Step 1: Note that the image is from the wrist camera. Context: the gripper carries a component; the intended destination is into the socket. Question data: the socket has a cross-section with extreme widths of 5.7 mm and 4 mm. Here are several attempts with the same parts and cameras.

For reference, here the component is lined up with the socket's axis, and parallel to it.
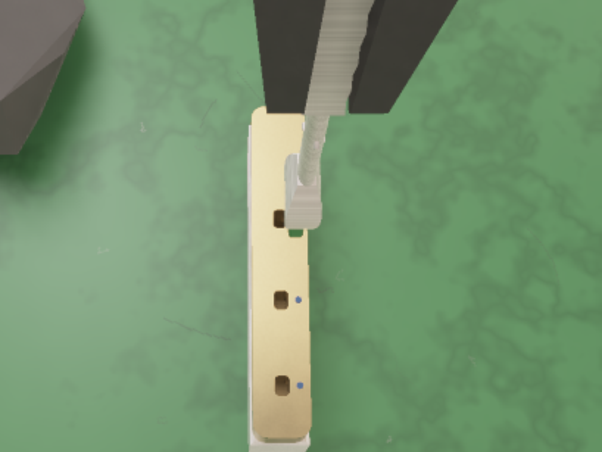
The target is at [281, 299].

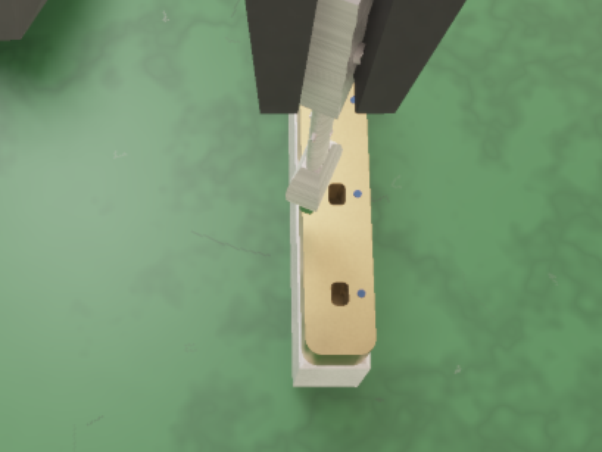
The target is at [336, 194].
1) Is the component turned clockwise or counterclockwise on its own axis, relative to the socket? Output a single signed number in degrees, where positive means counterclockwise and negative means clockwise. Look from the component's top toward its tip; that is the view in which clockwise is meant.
-23.6
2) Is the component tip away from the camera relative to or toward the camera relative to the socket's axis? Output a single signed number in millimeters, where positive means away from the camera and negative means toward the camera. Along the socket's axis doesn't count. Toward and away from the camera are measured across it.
-8.7
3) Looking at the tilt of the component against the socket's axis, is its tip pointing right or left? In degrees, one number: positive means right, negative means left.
+1.1
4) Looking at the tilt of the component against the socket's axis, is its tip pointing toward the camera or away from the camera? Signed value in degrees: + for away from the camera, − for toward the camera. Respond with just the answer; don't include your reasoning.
+5.7
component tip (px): [309, 203]
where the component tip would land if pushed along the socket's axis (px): [305, 221]

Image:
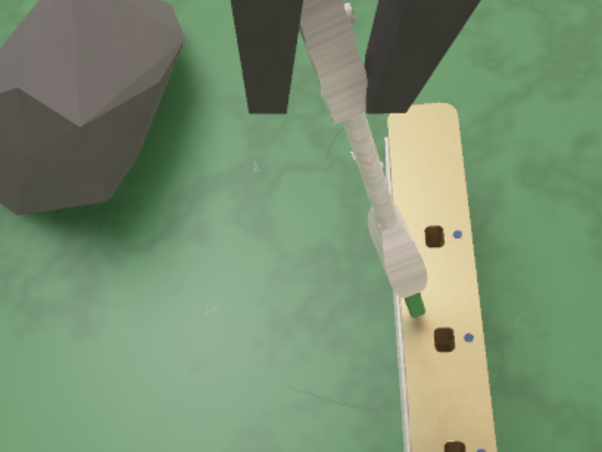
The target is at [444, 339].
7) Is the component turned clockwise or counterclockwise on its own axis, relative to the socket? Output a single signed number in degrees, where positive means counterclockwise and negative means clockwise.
+14.9
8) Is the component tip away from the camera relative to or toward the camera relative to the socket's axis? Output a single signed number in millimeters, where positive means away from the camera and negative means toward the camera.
+5.1
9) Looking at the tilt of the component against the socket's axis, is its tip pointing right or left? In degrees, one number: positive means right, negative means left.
+12.7
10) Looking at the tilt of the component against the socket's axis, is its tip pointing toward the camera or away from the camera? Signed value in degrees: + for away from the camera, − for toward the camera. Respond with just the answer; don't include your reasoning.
-9.0
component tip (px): [416, 308]
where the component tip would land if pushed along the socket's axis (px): [415, 315]

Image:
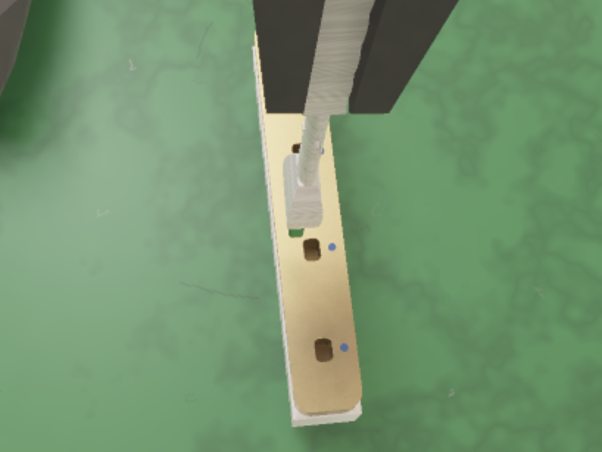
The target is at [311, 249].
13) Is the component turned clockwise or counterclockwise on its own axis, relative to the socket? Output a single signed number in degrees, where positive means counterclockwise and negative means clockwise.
-2.3
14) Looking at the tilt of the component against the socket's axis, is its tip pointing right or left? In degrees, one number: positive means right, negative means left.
-3.0
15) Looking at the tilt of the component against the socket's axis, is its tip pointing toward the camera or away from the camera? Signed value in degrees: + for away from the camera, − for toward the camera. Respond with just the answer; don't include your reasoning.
-4.9
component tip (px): [295, 228]
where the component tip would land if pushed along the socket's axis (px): [294, 249]

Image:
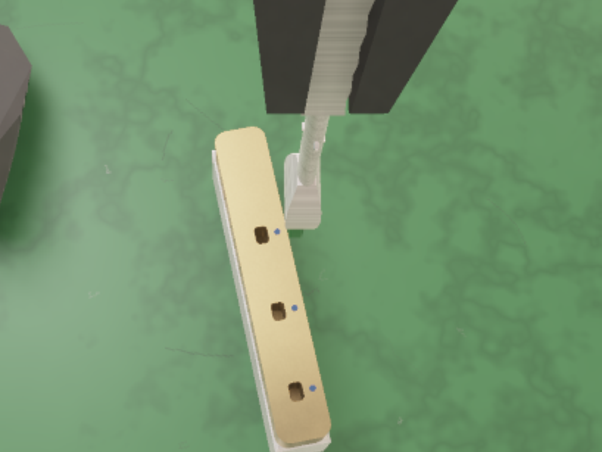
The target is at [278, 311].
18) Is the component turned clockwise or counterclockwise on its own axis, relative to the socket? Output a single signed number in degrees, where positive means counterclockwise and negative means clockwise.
-11.3
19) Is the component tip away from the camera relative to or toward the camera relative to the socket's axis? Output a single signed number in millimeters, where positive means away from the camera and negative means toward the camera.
-0.2
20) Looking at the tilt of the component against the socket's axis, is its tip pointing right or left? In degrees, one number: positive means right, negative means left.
0.0
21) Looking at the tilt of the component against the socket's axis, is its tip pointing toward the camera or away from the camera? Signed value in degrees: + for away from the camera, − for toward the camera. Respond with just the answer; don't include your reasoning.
0.0
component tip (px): [295, 228]
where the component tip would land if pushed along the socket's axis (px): [278, 312]

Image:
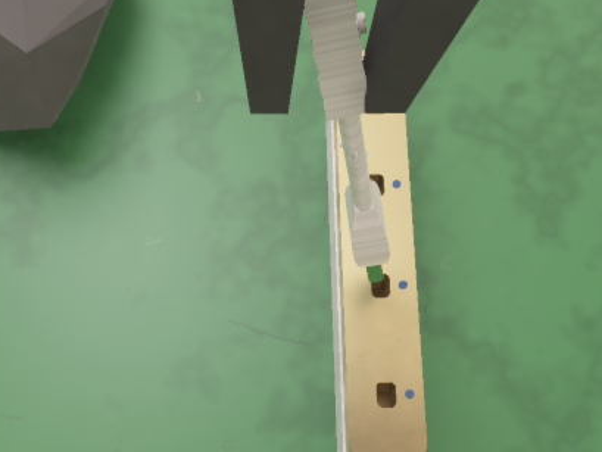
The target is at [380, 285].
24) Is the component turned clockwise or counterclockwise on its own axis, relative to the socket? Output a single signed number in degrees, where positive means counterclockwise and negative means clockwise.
+4.8
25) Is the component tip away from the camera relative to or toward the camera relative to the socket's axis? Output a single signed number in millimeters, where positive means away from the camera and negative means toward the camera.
+0.6
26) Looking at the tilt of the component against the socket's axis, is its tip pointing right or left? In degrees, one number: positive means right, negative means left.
+11.7
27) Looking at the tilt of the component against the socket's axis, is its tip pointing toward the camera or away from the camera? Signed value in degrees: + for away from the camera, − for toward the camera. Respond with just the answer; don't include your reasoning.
-4.7
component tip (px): [374, 272]
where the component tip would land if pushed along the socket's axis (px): [372, 281]

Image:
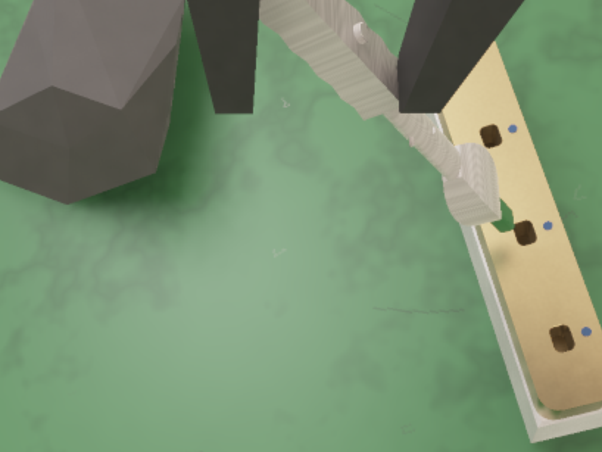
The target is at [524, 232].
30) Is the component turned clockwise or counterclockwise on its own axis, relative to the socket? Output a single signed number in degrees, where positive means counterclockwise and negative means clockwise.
-12.2
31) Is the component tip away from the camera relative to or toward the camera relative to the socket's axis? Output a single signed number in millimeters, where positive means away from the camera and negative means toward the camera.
-1.9
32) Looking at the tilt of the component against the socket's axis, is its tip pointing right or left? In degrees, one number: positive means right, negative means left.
+21.0
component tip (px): [506, 221]
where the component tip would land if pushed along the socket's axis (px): [504, 239]

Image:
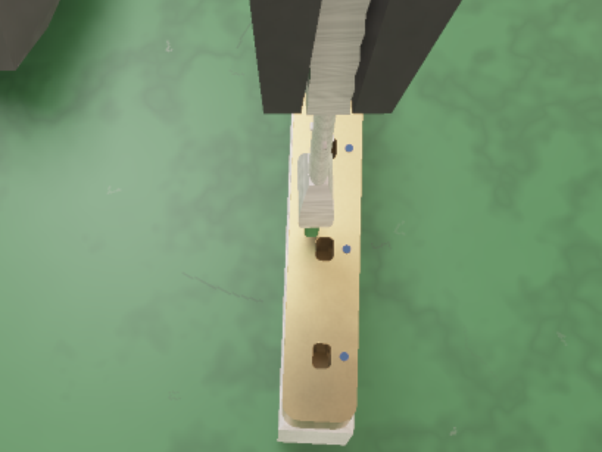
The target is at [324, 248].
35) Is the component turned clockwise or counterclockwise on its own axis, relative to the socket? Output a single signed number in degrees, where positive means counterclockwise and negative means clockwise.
+3.0
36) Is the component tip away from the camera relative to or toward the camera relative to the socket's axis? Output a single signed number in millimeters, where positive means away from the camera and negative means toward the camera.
+3.3
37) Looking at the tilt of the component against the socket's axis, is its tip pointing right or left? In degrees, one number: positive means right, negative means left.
+0.1
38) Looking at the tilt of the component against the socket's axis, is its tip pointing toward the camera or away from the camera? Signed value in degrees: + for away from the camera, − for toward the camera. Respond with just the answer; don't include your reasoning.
-0.4
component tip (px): [311, 226]
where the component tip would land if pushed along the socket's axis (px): [310, 232]
